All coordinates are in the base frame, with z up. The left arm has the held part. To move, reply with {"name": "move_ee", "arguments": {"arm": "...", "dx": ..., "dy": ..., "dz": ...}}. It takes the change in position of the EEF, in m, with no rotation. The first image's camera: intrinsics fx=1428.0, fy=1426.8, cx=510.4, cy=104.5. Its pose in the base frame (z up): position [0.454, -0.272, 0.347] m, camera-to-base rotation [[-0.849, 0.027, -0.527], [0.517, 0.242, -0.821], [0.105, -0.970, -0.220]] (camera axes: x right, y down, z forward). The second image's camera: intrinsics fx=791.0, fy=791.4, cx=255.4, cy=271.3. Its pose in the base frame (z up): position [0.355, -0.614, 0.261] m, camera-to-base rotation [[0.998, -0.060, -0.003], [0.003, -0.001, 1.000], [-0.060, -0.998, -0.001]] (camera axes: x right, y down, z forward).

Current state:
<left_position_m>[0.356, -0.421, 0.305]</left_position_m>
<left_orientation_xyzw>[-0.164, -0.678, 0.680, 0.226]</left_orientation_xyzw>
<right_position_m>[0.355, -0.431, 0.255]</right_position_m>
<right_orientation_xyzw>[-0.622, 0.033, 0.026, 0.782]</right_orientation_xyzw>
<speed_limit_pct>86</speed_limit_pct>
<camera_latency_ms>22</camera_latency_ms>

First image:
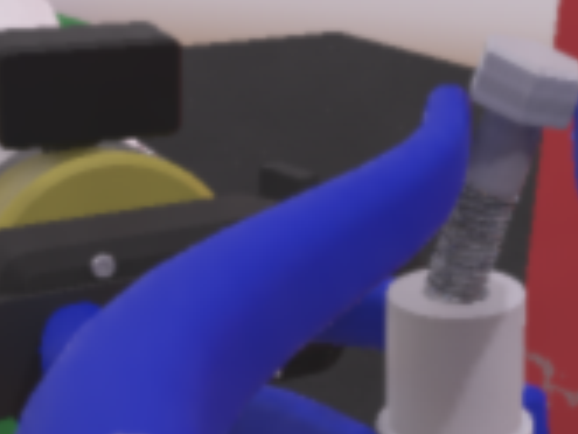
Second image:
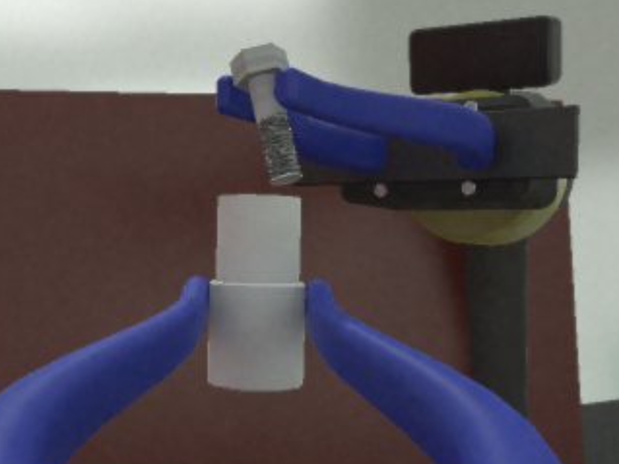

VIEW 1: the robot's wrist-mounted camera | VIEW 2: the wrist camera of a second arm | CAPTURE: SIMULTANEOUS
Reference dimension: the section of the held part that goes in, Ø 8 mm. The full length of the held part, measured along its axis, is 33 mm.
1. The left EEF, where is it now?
[0.356, -0.421, 0.305]
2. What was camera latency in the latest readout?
22 ms
